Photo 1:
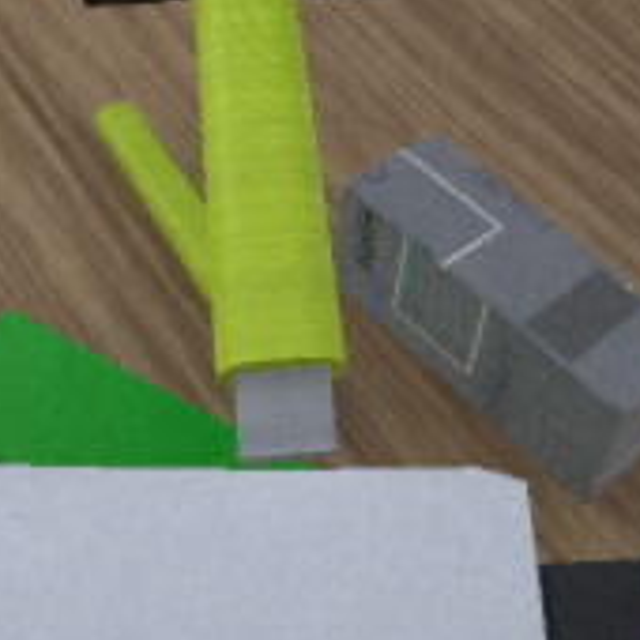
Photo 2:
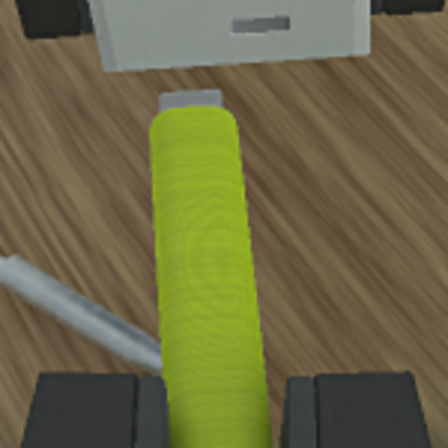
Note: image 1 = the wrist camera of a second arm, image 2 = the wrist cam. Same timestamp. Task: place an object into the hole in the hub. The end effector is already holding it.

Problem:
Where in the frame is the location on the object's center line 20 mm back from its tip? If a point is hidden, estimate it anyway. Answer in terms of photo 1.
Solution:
(267,222)
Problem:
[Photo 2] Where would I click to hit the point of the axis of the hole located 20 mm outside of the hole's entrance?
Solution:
(266,147)
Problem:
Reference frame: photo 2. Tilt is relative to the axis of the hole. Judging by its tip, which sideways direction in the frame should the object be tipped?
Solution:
Right
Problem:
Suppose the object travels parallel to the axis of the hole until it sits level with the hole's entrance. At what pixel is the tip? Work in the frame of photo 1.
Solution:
(292,589)
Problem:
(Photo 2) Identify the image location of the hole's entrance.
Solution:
(260,26)
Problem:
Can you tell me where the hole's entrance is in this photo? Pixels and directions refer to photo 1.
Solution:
(168,584)
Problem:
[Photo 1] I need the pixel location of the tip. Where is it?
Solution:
(289,458)
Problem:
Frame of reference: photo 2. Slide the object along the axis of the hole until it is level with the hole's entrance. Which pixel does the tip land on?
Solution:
(191,35)
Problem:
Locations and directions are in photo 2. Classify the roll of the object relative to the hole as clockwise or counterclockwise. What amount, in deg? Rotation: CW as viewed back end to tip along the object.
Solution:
4 degrees clockwise
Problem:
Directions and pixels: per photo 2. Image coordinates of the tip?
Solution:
(190,98)
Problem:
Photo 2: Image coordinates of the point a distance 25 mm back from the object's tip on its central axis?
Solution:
(202,235)
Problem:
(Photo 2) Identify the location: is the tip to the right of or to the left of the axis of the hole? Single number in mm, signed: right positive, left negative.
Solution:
-8.7
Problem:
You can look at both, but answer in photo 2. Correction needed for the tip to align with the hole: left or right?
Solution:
right
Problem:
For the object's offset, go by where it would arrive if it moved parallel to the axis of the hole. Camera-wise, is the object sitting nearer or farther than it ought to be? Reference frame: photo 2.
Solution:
farther
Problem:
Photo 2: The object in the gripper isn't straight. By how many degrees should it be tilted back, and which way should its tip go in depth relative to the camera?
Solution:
13°, tip toward the camera
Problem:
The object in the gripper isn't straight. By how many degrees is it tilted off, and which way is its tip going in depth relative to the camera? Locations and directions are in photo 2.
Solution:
13°, tip away from the camera
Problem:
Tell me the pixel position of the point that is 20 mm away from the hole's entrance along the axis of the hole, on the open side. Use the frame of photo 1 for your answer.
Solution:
(175,352)
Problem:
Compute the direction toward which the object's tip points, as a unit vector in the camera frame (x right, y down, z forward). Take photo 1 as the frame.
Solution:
[0.06, 0.86, -0.51]
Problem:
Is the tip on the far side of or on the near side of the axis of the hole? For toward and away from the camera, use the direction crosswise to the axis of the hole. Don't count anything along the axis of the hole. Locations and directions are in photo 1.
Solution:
far side
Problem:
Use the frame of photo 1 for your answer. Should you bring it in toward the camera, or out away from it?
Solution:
In toward the camera
